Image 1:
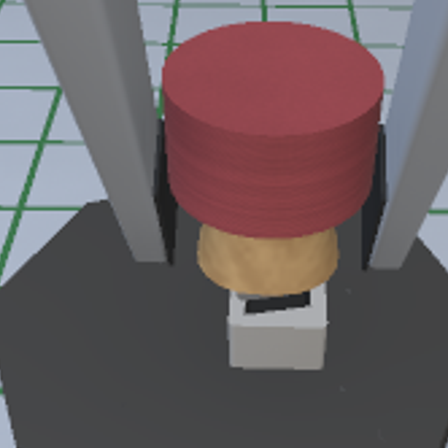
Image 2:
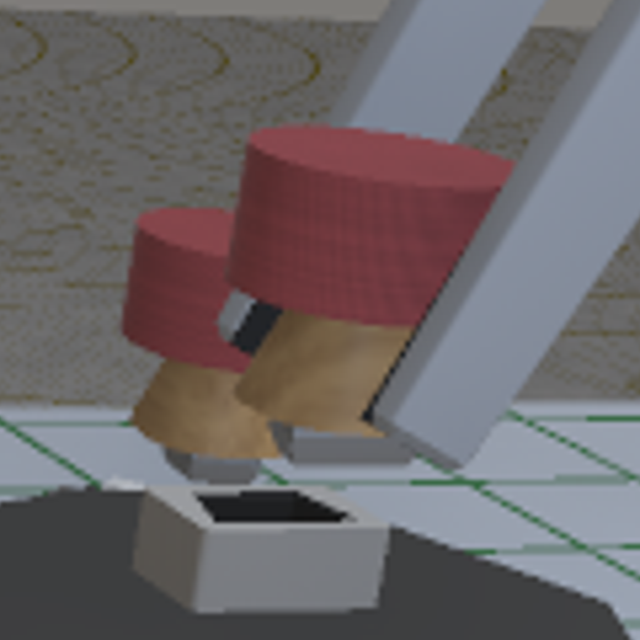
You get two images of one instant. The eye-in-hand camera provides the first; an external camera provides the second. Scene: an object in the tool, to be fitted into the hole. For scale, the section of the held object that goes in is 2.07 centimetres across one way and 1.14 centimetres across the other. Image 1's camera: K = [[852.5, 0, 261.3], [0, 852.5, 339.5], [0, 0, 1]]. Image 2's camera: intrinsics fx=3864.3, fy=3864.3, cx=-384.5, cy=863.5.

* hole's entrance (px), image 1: [278, 278]
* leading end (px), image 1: [267, 272]
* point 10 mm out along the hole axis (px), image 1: [279, 239]
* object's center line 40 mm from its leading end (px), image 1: [272, 80]
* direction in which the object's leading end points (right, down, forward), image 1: [-0.02, 0.71, 0.70]
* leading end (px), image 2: [332, 456]
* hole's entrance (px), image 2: [266, 506]
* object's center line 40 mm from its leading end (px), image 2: [386, 167]
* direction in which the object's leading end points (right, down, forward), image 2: [-0.11, 0.92, 0.37]
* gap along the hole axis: 7.9 mm
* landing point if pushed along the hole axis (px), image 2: [322, 511]
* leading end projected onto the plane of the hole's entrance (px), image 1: [266, 302]
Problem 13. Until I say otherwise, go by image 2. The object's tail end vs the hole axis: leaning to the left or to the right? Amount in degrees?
0 deg
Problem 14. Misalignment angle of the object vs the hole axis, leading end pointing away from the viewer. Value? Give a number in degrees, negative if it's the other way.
0
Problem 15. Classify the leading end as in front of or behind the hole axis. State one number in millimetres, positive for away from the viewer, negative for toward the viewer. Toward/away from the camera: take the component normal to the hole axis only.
2.0
